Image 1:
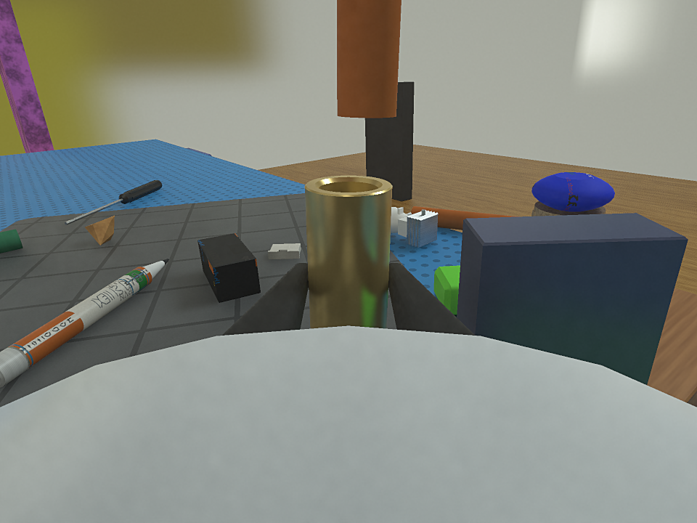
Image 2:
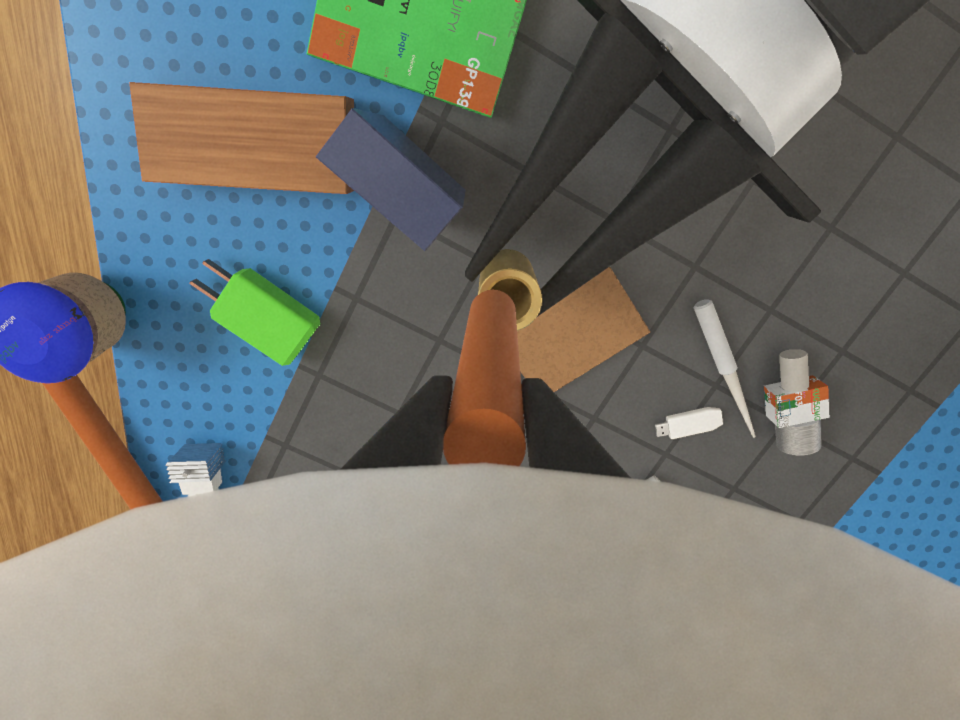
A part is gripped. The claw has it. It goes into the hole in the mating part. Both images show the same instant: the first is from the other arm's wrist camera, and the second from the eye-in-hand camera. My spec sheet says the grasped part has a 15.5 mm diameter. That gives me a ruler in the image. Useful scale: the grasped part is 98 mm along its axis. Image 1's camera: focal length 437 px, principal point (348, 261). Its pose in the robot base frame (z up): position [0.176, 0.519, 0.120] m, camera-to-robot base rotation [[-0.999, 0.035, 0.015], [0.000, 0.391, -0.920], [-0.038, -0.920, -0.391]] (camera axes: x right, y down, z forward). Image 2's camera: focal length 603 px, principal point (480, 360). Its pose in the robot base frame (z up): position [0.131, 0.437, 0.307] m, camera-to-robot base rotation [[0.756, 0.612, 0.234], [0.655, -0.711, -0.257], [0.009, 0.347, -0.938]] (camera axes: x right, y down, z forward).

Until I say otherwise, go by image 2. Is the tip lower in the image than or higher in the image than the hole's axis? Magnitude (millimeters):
Higher, 0.2 mm
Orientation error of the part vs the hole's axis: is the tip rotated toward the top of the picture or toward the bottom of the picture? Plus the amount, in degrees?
Up, 0.4°
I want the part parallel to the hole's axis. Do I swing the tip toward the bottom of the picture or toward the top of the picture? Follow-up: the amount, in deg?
Down, 0.4°
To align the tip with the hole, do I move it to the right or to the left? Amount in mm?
Right, 6.1 mm
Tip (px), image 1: (366, 115)
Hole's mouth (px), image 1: (348, 184)
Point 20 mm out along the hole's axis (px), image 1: (348, 105)
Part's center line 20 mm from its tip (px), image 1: (368, 30)
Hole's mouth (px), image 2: (509, 300)
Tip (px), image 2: (492, 312)
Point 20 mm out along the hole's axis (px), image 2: (511, 314)
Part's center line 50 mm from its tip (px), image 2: (489, 361)
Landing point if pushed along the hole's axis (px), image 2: (492, 300)
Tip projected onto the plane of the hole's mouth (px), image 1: (365, 181)
